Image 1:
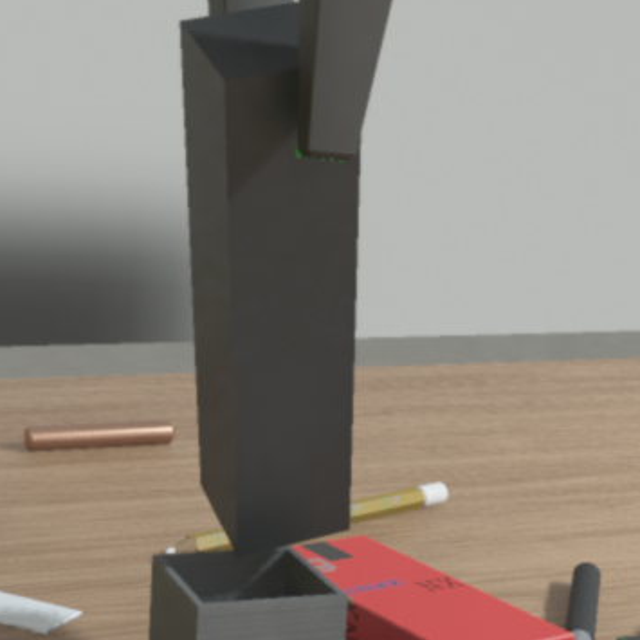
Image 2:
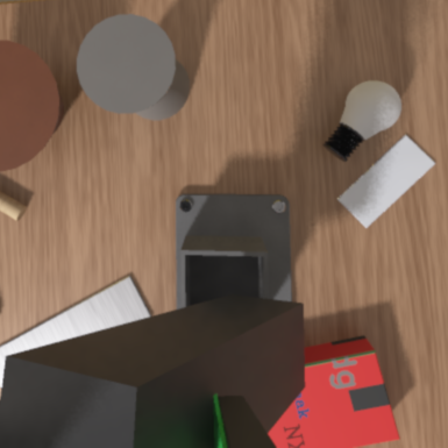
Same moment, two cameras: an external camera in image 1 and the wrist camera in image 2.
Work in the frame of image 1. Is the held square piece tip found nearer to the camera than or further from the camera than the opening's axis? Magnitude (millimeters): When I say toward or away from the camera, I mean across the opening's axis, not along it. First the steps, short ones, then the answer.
Image 1: tip at (273, 507), opening at (247, 574)
Image 2: tip at (266, 338), opening at (224, 295)
Let g be the gap along the axis, d the offset away from image 1's camera, and s the offset to the right in image 1
s ≈ 5.6 mm
In image 1 it looks 17.8 mm out along the axis: 0.94 g + 0.33 d = 17.8
In image 2 it looks 16.7 mm across the axis (right is positive): 0.93 d - 0.37 s = 16.7
Solving: g = 11.8 mm, d = 20.2 mm
Answer: 20.2 mm further
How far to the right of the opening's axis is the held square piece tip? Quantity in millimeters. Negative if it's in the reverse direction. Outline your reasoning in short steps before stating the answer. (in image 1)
Tip at (273, 507), opening at (247, 574)
Gap along the axis ≈ 11.8 mm
Pushed straight in, it lands at (271, 550)
Its miss has a component of 22.1 px to the right
Scale that way ≈ 3.92 px/mm
Offset = 22.1 / 3.92 = 5.6 mm
Answer: 5.6
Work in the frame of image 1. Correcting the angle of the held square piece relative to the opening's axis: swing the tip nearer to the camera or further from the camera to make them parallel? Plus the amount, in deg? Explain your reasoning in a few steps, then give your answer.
If it were straight, the held square piece would be seen about 73° from end-on
It's seen about 49° from end-on
Its rear end leans 73 - 49 = 24° nearer to the camera, so its tip points further from the camera
Answer: 24° nearer
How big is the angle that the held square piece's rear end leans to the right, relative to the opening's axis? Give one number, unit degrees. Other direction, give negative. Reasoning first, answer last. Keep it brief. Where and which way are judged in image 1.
Tip at (273, 507)
50 mm back along its center line: (272, 350)
If it were straight, that would be at (285, 317)
The difference has a component of 11.5 px to the left
At about 4.06 px/mm, that's 11.5 / 4.06 = 2.8 mm
Its rear end leans asin(2.8 / 50) = 3° that way, so its tip points to the right
Answer: -3
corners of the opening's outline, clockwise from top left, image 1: (161, 556), (287, 548), (337, 593), (203, 603)
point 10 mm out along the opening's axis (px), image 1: (249, 536)
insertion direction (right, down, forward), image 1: [-0.06, 0.97, 0.25]
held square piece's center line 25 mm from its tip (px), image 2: (247, 349)
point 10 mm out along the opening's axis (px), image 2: (224, 303)
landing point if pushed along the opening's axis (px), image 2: (263, 326)
